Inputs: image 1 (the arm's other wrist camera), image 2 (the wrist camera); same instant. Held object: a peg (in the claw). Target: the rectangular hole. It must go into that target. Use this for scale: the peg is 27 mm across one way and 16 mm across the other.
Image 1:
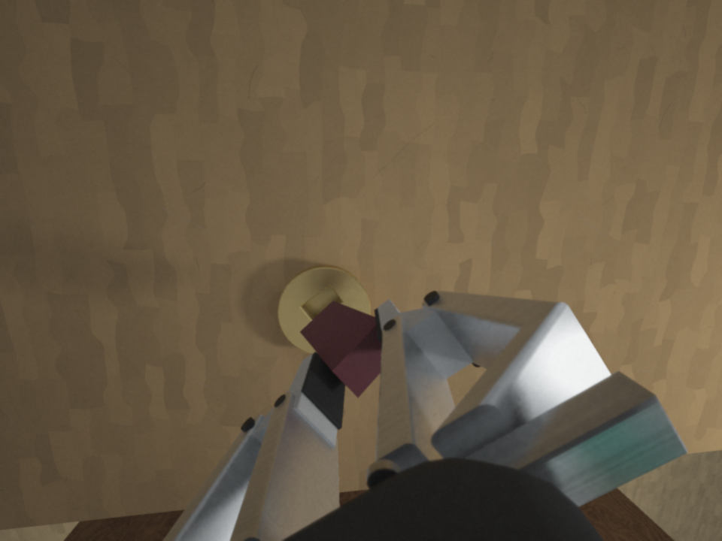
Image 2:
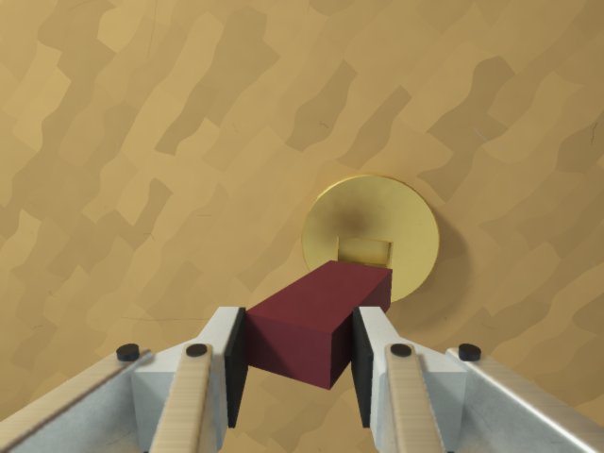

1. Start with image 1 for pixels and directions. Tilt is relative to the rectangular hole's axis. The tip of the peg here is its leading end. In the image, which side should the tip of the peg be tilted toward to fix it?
Right
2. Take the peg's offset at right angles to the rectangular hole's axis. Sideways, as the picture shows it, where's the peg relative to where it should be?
Too far right
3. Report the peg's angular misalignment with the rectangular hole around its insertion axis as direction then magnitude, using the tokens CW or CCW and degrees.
CCW 2.8
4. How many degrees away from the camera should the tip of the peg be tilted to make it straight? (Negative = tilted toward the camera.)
-10.3°
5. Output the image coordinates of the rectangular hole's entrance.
(321, 304)
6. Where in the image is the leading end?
(324, 325)
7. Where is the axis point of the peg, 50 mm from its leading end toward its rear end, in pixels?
(355, 347)
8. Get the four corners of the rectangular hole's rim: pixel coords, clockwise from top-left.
(300, 306), (329, 286), (342, 302), (313, 322)
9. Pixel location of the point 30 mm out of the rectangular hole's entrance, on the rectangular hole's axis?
(321, 318)
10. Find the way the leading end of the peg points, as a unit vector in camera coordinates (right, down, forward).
[-0.40, -0.01, 0.92]
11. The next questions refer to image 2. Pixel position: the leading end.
(359, 282)
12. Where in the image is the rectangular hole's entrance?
(363, 255)
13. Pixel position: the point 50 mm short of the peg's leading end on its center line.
(308, 328)
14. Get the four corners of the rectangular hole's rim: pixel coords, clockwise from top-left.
(338, 238), (391, 243), (388, 272), (336, 267)
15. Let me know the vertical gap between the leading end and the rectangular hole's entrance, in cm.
4.28 cm
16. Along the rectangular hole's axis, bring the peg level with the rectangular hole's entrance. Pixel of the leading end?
(359, 253)
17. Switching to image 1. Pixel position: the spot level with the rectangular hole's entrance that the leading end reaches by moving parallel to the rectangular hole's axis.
(325, 304)
